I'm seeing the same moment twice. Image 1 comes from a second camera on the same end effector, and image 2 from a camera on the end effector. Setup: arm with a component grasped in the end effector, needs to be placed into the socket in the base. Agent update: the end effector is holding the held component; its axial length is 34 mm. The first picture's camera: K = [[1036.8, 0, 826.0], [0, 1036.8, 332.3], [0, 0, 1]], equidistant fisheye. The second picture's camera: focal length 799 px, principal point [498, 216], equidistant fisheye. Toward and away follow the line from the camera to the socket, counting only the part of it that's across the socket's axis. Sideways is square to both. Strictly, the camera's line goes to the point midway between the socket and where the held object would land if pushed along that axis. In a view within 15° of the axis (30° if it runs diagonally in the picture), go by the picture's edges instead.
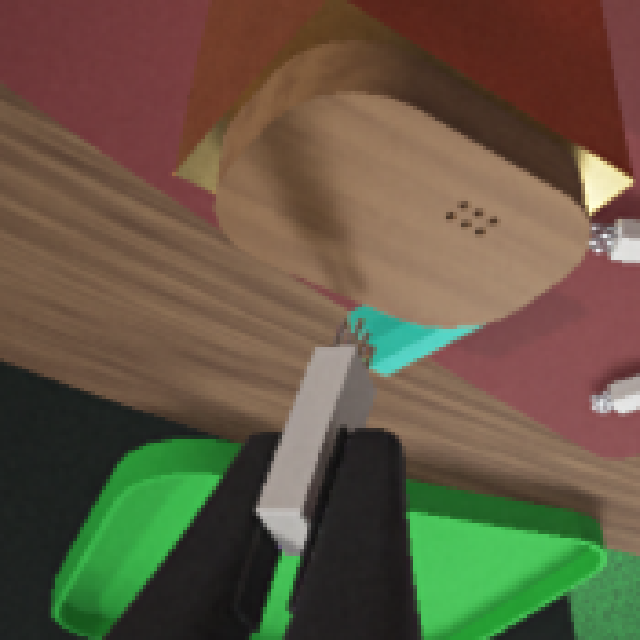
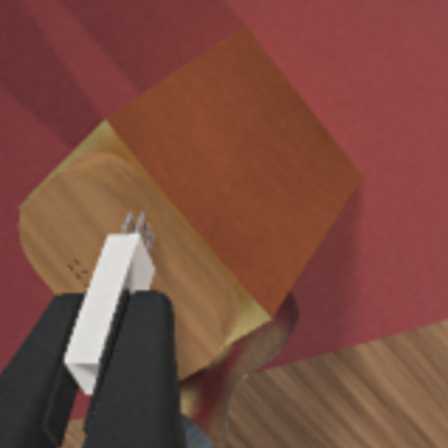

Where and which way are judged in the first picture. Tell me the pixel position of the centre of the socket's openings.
[472, 219]
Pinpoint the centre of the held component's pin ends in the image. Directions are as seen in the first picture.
[358, 334]
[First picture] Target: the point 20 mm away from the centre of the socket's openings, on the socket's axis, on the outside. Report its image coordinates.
[483, 353]
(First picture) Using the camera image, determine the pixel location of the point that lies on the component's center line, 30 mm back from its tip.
[300, 509]
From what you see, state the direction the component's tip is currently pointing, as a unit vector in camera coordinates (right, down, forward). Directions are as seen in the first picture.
[-0.06, -0.69, 0.72]
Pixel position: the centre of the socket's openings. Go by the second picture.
[81, 275]
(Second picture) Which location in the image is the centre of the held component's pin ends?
[141, 225]
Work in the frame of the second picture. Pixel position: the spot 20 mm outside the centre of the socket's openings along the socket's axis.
[26, 331]
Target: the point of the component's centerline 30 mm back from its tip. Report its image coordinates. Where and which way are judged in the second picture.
[97, 359]
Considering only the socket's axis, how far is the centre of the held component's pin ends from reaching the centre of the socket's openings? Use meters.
0.003 m
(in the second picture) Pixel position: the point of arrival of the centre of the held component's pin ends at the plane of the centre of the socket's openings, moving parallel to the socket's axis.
[149, 216]
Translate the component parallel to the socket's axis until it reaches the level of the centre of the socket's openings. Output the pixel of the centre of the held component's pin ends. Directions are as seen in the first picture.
[358, 315]
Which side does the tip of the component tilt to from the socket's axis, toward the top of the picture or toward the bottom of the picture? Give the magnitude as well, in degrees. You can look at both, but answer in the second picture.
Up, 19°
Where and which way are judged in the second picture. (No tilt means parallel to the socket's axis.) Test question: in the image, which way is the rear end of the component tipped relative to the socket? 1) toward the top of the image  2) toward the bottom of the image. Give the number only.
2
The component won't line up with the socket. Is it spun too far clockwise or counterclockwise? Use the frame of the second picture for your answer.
It's spun 35° too far clockwise.
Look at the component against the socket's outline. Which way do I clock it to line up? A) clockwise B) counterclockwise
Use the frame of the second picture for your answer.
B
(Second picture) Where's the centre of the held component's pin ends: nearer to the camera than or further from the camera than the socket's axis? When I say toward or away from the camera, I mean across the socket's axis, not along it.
Nearer
